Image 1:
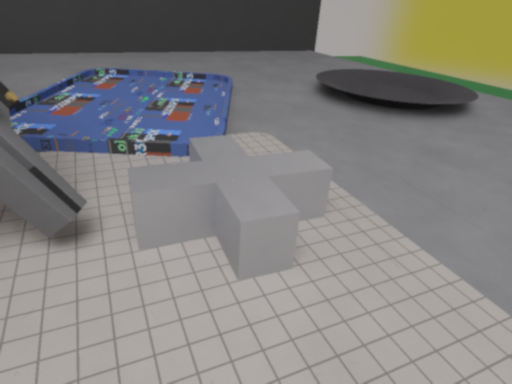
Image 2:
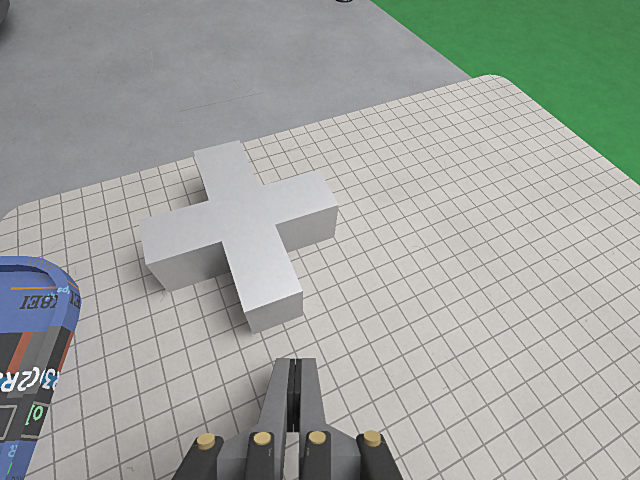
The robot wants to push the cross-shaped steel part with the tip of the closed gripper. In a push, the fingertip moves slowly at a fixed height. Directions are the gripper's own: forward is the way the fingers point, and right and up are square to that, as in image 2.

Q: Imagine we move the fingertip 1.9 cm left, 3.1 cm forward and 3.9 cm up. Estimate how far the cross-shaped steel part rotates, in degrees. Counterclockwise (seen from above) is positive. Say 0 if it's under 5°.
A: 0

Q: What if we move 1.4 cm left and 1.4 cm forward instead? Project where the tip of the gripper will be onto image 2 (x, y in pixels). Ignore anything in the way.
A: (266, 360)

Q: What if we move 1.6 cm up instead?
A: (295, 338)

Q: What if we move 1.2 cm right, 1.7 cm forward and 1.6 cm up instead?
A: (322, 325)

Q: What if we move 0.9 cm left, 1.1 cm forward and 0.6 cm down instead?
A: (277, 376)

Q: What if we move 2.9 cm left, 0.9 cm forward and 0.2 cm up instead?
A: (231, 360)
